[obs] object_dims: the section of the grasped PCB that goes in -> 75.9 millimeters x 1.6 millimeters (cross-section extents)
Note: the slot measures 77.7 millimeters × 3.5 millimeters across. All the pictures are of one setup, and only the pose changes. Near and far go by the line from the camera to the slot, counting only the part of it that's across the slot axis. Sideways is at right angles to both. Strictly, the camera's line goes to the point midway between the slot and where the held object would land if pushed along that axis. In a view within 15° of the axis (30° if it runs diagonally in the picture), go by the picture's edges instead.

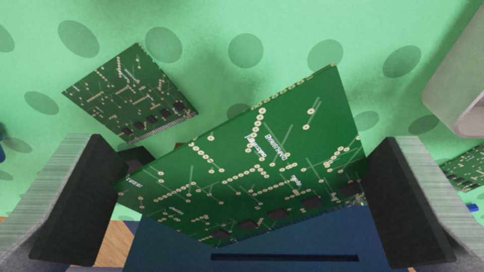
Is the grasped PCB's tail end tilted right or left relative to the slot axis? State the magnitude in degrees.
27° left
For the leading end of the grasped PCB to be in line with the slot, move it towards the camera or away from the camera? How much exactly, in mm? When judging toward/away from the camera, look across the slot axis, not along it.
2.2 mm towards
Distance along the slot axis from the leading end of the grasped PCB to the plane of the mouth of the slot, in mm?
30.7 mm

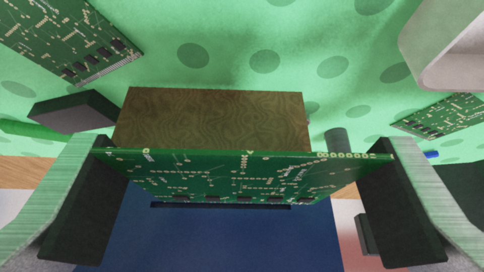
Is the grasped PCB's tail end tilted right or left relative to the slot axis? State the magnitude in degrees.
0°
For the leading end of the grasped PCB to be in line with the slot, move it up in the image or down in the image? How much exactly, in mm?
0.1 mm up
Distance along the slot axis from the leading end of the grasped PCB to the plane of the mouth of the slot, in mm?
Can't tell exactly from nearly end-on: about 2 to 16 mm. A look from the side would help.

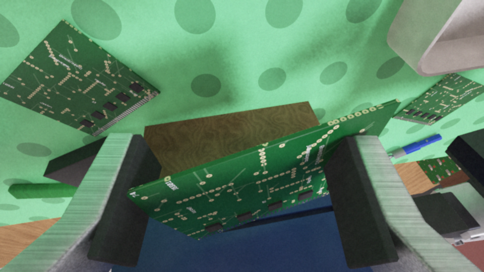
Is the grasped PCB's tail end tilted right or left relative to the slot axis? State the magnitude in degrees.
7° left
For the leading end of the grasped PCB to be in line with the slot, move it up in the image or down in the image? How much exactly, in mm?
0.2 mm up
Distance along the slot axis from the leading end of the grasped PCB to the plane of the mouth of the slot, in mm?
Can't tell exactly from nearly end-on: about 7 to 21 mm. A look from the side would help.

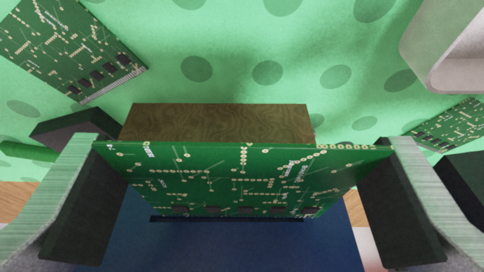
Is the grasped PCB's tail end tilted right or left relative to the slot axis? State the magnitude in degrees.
0°
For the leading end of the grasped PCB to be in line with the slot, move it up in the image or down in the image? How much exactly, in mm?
0.4 mm down
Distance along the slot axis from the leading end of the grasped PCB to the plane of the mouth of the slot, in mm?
Can't tell exactly from nearly end-on: about 0 to 9 mm. A look from the side would help.

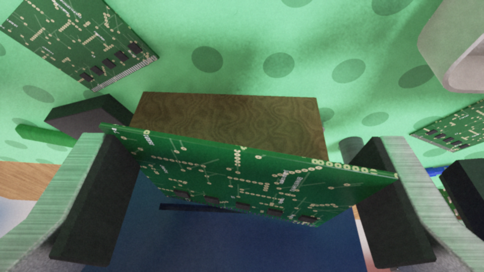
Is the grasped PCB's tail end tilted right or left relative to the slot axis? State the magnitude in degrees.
0°
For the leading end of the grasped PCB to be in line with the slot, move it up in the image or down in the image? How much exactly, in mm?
1.4 mm up
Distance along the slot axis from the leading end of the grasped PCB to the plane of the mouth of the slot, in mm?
Can't tell exactly from nearly end-on: about 0 to 10 mm. A look from the side would help.

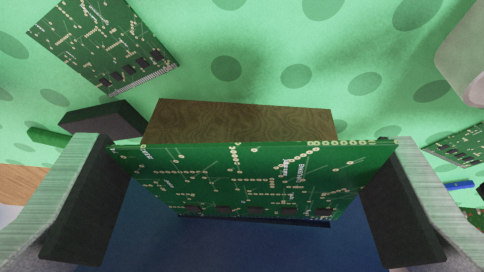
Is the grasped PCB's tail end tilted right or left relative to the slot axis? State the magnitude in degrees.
9° left
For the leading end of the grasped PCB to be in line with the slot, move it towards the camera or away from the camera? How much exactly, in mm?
0.3 mm away
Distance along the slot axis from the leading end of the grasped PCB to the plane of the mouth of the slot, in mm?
6.0 mm

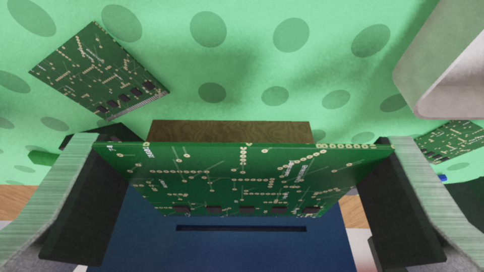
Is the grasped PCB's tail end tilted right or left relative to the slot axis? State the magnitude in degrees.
0°
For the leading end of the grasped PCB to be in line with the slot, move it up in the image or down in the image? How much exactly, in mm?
0.0 mm
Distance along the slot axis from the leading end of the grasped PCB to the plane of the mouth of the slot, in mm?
Can't tell exactly from nearly end-on: about 18 to 33 mm. A look from the side would help.

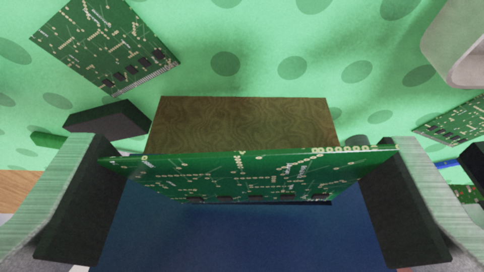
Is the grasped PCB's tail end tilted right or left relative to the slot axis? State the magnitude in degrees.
5° left
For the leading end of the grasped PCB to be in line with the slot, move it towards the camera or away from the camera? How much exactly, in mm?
3.8 mm away
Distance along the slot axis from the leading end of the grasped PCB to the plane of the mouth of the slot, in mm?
10.0 mm
